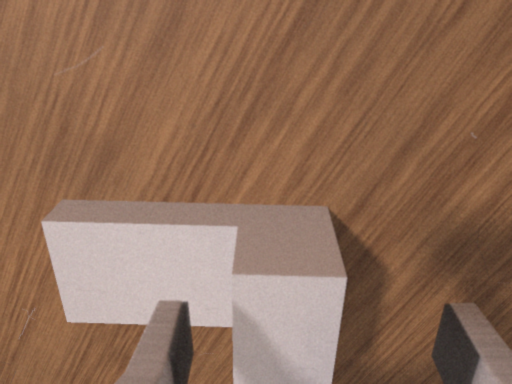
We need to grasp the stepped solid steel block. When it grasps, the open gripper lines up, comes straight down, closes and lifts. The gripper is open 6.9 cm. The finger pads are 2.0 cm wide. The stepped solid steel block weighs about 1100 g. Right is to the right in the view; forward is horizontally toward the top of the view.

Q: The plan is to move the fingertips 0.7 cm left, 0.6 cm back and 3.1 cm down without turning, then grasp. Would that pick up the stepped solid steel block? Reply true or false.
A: true

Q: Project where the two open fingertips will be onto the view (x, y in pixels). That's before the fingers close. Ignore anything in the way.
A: (188, 275) and (382, 277)

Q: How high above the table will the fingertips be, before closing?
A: 2.8 cm

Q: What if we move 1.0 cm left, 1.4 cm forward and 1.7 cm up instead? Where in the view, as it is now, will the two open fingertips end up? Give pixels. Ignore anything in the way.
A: (131, 337) and (431, 340)

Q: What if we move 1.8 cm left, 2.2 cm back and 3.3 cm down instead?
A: (163, 304) and (345, 305)

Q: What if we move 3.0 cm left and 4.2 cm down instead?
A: (131, 242) and (314, 243)

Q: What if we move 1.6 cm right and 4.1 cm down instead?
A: (251, 246) and (438, 247)

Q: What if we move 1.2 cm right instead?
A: (232, 328) and (479, 330)
